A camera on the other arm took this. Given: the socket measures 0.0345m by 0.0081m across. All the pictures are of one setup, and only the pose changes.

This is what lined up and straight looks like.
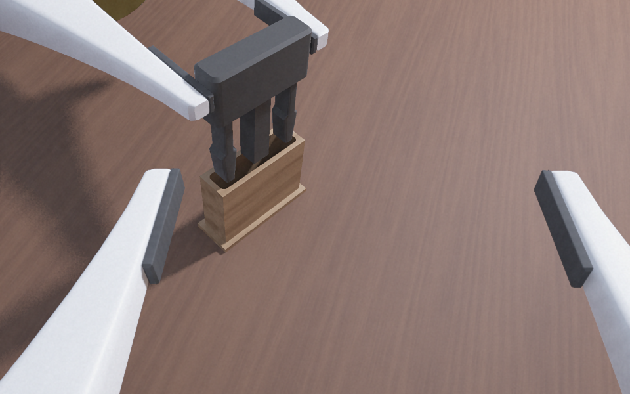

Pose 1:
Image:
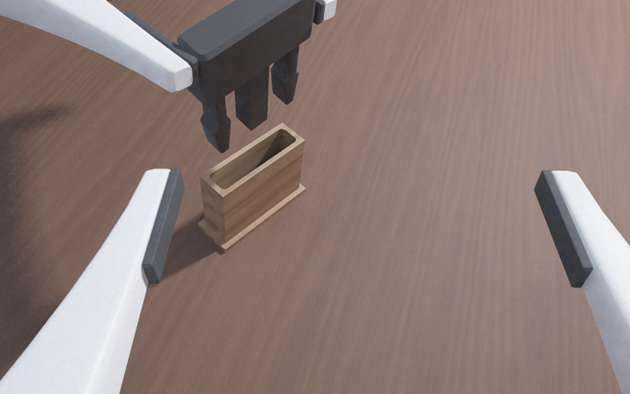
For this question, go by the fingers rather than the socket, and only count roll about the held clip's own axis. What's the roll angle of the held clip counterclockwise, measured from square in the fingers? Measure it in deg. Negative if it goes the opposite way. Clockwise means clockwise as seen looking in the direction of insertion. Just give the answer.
1.1

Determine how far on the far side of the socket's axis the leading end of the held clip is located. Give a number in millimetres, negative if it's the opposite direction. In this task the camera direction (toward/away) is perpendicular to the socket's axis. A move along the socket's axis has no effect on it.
-3.0

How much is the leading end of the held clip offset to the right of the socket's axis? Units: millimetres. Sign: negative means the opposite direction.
-1.0
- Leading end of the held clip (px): (251, 118)
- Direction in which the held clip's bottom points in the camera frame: [-0.11, 0.43, 0.90]

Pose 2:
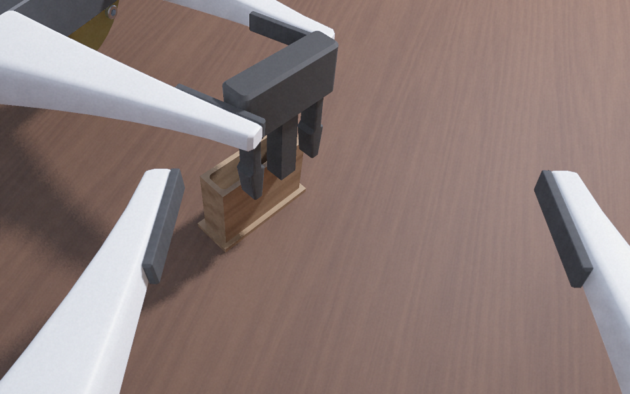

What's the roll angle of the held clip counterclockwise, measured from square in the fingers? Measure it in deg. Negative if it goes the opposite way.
-18.3

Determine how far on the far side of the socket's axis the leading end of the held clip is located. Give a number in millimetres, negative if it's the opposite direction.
-5.7

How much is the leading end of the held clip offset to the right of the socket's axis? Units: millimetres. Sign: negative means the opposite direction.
9.3
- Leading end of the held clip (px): (281, 170)
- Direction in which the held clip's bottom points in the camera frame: [-0.06, 0.62, 0.78]
